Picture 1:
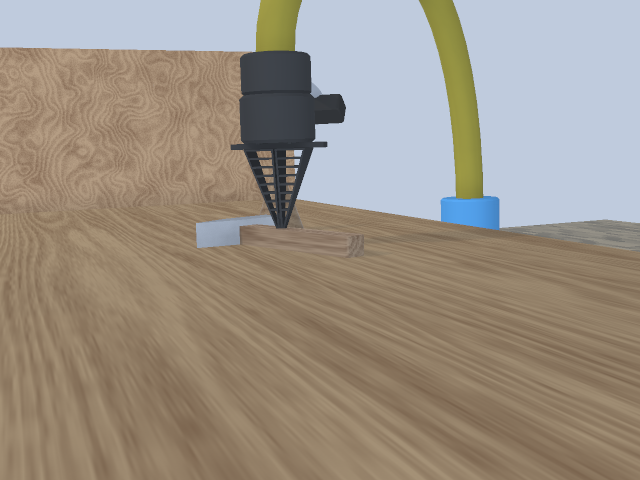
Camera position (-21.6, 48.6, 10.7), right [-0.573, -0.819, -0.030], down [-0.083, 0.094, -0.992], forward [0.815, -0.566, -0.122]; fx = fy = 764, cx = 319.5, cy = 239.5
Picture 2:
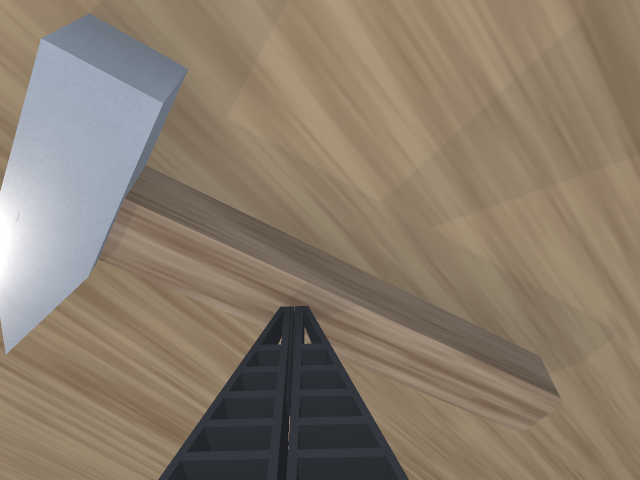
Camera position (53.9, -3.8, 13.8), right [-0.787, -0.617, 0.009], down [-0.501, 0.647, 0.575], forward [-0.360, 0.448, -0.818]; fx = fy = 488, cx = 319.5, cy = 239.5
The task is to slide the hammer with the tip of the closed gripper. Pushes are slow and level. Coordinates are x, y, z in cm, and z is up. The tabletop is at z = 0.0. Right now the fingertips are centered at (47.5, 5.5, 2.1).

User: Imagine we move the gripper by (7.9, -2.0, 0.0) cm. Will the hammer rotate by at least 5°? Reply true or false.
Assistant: true

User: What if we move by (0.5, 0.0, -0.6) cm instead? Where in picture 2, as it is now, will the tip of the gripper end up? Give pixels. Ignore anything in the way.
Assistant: (282, 295)

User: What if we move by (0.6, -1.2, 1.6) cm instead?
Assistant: (300, 319)
